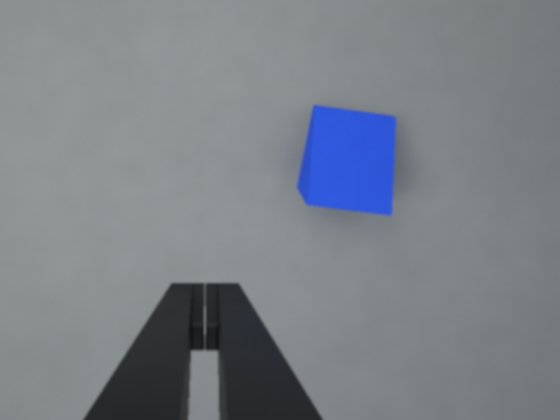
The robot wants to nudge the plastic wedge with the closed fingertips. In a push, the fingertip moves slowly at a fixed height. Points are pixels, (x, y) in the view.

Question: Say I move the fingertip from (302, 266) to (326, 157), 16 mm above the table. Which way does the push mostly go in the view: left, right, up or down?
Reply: up

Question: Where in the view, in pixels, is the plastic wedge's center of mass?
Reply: (346, 168)

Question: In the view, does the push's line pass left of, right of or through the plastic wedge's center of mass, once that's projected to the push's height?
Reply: Left of it

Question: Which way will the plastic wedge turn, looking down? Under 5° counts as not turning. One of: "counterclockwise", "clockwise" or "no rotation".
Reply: clockwise
